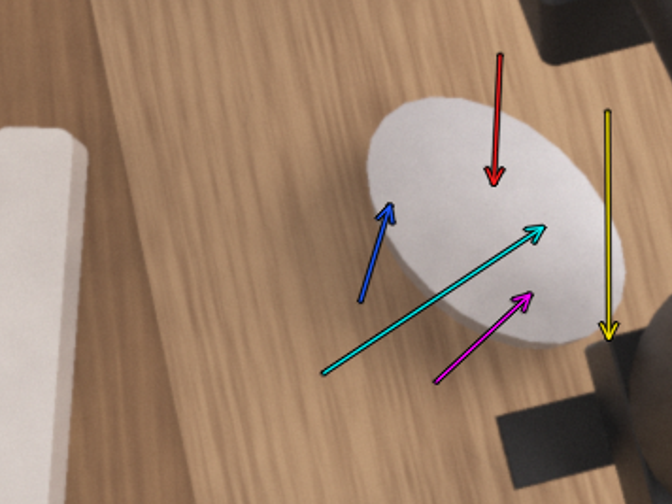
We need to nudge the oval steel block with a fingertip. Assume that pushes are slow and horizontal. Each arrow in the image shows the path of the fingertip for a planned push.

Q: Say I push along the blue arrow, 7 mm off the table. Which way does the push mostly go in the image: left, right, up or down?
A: up

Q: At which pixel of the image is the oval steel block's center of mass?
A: [491, 227]

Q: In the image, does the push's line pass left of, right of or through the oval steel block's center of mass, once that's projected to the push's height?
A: Left of it

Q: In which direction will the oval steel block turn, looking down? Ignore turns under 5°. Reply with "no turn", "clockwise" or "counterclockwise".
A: clockwise
